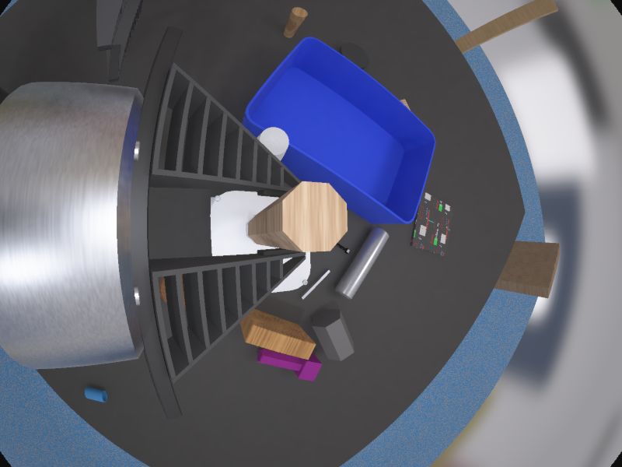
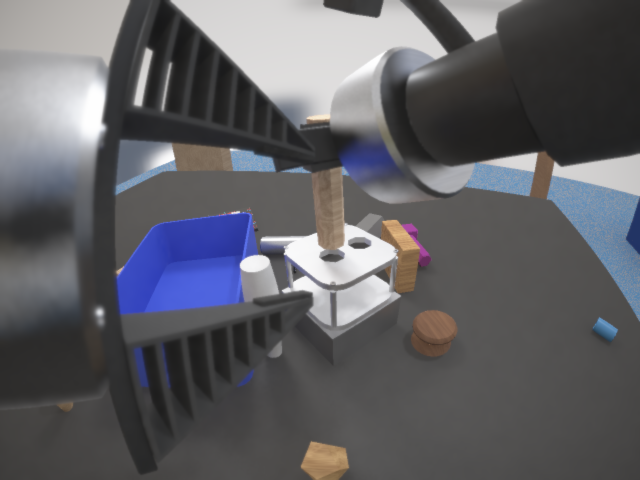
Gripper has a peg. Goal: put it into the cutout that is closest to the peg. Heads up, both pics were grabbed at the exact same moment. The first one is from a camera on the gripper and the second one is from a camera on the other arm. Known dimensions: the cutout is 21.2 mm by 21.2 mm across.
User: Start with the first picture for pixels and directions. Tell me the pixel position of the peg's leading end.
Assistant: x=262, y=229

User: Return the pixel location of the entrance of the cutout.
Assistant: x=259, y=229

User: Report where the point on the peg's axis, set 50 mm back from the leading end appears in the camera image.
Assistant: x=278, y=225

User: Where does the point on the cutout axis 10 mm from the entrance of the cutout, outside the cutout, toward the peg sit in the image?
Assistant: x=261, y=229

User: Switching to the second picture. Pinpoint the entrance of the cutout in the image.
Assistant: x=332, y=255

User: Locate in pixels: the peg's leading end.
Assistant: x=331, y=242

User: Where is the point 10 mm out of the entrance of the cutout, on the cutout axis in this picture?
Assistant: x=331, y=244

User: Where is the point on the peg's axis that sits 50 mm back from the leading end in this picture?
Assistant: x=327, y=185

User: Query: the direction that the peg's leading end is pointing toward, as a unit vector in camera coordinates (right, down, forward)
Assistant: [0.08, 0.84, 0.53]

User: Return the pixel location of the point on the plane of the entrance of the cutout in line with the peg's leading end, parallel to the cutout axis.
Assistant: x=332, y=255

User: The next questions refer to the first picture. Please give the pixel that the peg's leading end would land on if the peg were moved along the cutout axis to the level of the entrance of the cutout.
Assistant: x=259, y=229

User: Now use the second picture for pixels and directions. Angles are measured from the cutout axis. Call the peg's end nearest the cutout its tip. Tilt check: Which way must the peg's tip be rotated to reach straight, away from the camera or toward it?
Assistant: The tip must be rotated 3° toward the camera.
